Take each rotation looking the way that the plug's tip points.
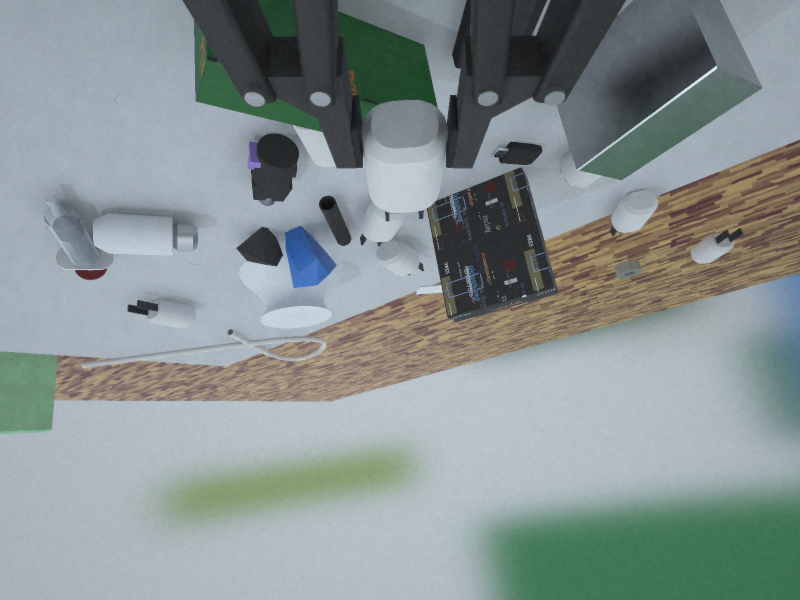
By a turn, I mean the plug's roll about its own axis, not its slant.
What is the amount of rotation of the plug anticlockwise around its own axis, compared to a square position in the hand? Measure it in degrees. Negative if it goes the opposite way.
5.0
